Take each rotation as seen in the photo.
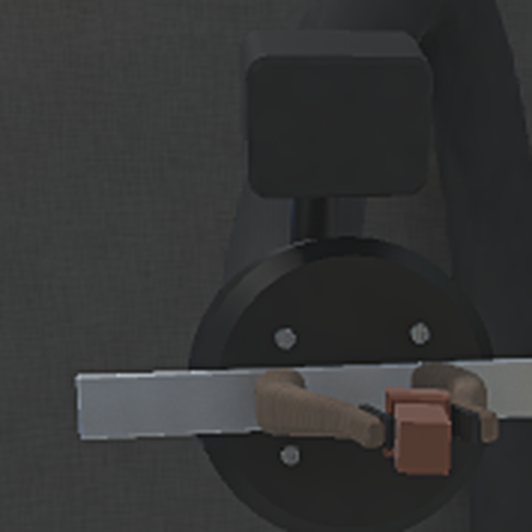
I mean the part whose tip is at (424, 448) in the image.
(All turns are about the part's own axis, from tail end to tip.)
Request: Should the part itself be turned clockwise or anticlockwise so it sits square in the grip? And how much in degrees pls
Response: Anticlockwise, 4°
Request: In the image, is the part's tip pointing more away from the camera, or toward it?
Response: Toward
